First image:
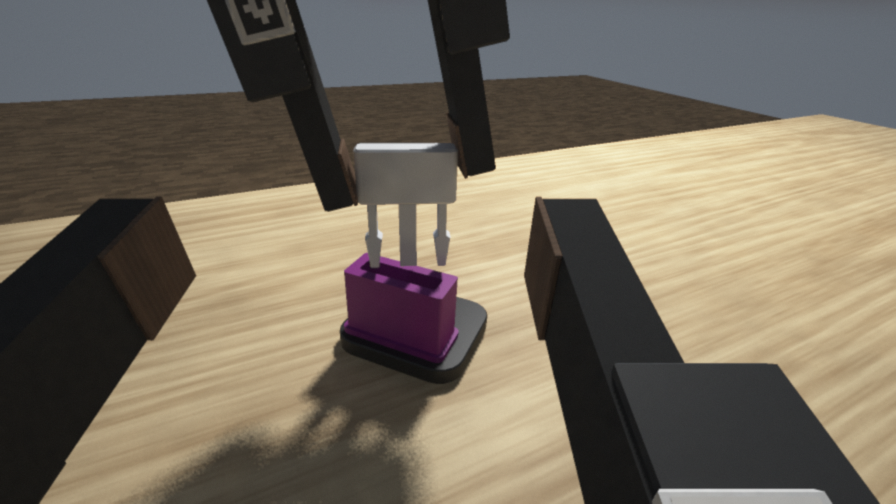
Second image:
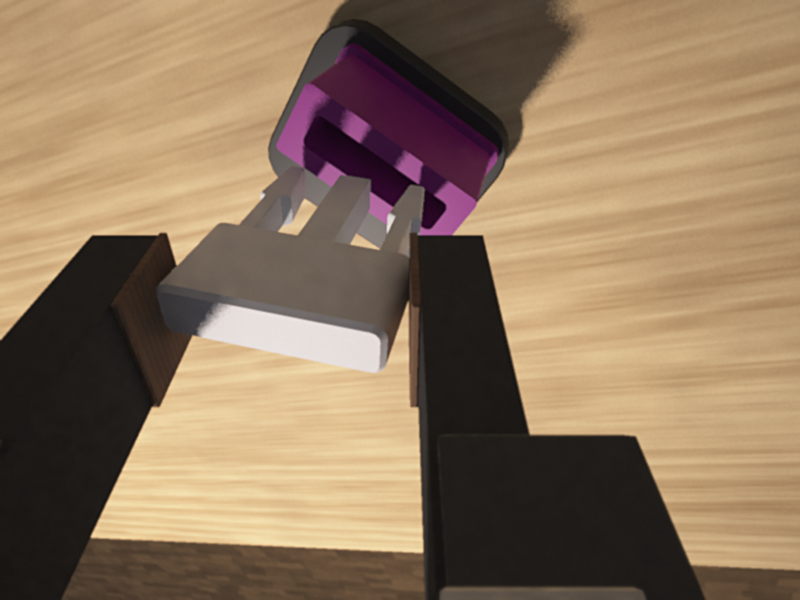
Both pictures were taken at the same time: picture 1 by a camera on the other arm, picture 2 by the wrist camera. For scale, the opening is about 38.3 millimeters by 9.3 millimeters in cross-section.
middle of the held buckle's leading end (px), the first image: x=408, y=262
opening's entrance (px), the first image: x=400, y=274
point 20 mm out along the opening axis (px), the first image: x=400, y=234
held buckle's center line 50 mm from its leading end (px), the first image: x=406, y=152
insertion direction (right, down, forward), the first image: [-0.04, 0.87, 0.50]
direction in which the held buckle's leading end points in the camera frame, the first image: [-0.02, 0.88, 0.47]
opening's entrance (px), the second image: x=375, y=175
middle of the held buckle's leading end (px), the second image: x=355, y=191
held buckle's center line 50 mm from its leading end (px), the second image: x=273, y=322
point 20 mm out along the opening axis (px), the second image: x=350, y=211
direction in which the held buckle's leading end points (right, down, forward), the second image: [0.22, -0.60, 0.77]
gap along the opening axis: 4 mm
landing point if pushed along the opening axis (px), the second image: x=361, y=184
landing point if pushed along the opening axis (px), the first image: x=408, y=270
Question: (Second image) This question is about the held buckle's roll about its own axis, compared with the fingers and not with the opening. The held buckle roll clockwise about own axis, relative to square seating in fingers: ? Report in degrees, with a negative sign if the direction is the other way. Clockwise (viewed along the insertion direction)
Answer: 3
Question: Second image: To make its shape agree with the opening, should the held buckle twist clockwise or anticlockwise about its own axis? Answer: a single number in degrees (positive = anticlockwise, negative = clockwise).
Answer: -28
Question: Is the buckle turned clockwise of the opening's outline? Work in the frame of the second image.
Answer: No.
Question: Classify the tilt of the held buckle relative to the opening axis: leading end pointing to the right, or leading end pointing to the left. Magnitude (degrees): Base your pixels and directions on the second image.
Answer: left, 1°
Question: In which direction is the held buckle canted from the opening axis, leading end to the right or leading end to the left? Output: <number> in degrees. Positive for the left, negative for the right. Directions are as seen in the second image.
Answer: 1
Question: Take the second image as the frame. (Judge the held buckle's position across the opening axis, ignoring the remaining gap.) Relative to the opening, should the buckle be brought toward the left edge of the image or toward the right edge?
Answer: It should be brought toward the right edge.
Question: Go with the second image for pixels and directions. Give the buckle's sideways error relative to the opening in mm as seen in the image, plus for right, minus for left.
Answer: -4 mm
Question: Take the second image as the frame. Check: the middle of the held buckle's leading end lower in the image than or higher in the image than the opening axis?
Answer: lower
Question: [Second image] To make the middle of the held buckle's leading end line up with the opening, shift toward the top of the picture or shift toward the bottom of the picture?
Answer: up
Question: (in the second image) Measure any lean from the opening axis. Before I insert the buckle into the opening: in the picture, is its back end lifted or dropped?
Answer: Dropped
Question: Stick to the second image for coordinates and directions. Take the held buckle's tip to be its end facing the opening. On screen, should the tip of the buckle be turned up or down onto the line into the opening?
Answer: down
